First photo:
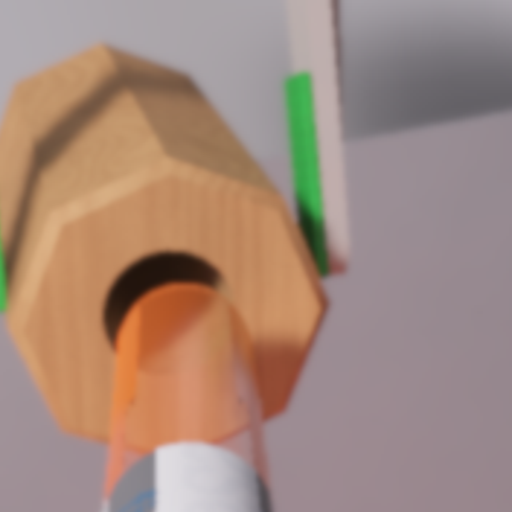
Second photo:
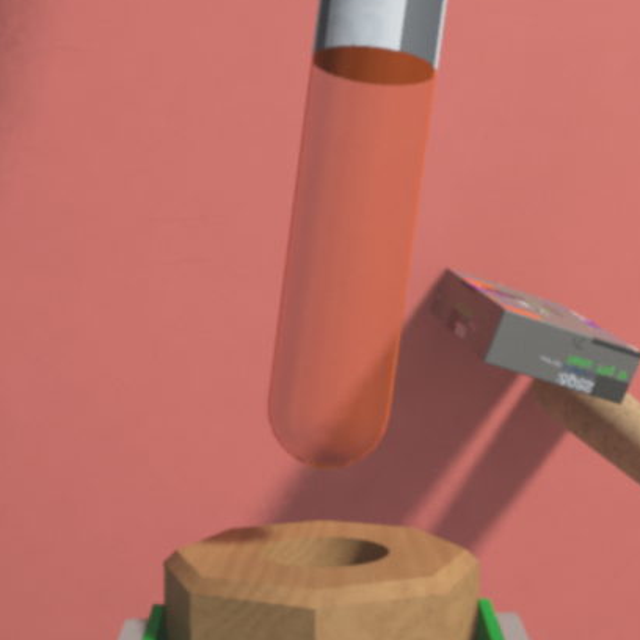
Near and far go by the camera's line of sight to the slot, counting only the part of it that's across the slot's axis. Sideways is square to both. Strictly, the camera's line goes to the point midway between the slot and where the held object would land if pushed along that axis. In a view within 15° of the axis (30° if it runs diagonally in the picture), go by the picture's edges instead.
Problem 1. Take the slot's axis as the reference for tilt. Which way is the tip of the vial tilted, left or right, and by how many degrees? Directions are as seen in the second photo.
Left, 8 degrees

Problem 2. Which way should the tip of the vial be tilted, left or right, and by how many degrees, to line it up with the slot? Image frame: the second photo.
Right, 8 degrees

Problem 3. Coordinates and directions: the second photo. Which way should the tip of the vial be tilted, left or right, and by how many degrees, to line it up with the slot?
Right, 8 degrees

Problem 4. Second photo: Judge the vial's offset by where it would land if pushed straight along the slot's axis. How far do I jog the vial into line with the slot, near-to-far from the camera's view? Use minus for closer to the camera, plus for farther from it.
+2.4 mm

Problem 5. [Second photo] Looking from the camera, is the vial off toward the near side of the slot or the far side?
Near side

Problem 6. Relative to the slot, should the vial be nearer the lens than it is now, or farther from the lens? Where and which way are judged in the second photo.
Farther
